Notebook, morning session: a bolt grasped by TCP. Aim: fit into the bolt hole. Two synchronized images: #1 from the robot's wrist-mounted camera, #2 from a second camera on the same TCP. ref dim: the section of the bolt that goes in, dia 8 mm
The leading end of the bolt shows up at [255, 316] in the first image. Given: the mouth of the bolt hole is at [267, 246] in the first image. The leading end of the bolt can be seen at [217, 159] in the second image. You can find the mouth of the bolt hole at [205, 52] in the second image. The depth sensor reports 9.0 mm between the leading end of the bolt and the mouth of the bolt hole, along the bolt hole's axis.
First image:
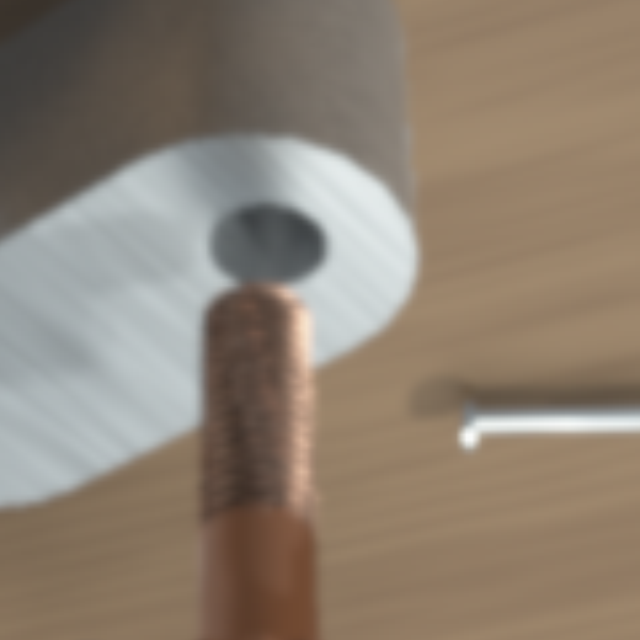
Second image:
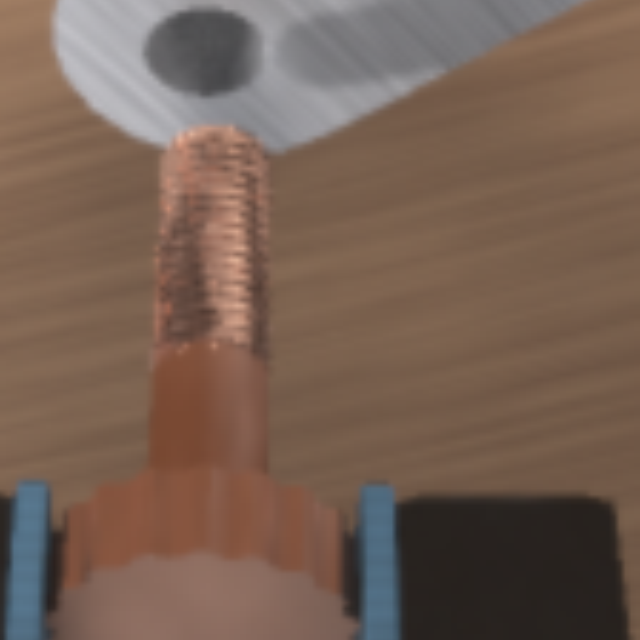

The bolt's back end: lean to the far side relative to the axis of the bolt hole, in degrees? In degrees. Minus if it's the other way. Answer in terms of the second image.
-1
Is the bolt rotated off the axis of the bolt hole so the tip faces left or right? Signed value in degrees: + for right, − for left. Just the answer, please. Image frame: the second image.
+1
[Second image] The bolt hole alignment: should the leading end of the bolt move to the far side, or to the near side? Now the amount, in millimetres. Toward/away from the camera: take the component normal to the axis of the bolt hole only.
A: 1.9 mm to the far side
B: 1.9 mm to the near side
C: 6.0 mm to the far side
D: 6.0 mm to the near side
B
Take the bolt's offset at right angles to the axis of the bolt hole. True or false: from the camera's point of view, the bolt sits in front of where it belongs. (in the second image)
False
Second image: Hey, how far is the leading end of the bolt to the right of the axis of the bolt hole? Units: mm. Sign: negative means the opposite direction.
+0.9
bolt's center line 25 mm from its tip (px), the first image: [258, 606]
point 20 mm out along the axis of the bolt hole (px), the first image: [266, 453]
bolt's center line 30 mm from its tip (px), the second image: [206, 506]
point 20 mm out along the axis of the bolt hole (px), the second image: [203, 259]
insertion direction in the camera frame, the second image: [0.03, -0.71, 0.70]
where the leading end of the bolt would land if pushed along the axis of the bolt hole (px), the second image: [217, 71]
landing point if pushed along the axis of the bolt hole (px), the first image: [256, 228]
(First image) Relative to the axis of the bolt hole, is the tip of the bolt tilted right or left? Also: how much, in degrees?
left, 1°
